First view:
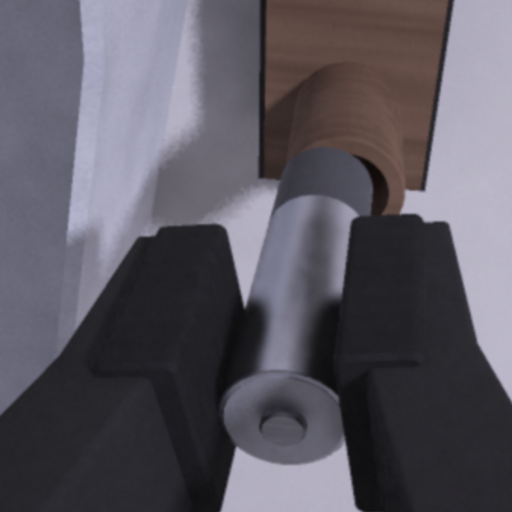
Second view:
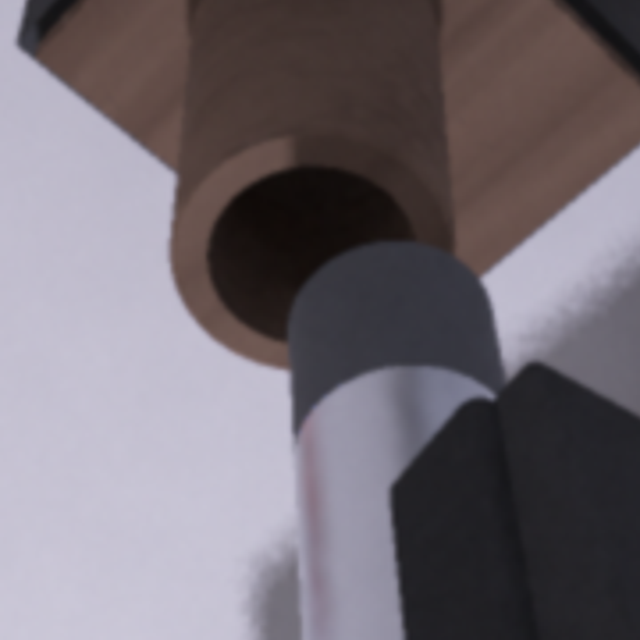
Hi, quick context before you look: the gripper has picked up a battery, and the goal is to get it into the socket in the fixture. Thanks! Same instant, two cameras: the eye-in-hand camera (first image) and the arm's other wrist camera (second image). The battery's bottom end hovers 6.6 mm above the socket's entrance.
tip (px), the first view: [326, 187]
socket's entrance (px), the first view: [343, 193]
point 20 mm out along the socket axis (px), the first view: [339, 265]
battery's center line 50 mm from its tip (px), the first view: [284, 422]
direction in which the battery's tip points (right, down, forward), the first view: [0.04, -0.59, 0.81]
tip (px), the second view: [390, 328]
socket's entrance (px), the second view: [311, 259]
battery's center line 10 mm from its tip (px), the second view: [400, 414]
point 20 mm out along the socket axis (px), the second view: [310, 434]
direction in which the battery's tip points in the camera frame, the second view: [0.00, -0.70, 0.72]
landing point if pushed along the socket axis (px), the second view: [388, 274]
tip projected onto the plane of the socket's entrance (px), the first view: [328, 166]

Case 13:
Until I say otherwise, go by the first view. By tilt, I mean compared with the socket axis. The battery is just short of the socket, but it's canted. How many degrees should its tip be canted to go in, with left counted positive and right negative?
+3°

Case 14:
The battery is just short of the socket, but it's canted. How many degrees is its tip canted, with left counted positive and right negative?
-3°

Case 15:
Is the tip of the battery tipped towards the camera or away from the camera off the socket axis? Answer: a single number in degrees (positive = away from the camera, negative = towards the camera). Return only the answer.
+1

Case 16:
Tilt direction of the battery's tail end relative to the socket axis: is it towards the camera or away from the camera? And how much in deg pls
towards, 1°

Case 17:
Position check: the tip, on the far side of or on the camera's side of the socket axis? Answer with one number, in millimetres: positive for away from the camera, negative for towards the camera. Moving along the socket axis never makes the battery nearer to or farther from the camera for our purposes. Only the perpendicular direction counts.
-4.9

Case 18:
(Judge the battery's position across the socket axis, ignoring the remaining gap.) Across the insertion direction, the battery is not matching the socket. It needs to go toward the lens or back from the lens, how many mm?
Back from the lens, 4.9 mm.

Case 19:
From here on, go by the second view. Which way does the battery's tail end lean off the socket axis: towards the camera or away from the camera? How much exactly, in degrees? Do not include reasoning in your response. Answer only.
towards, 1°
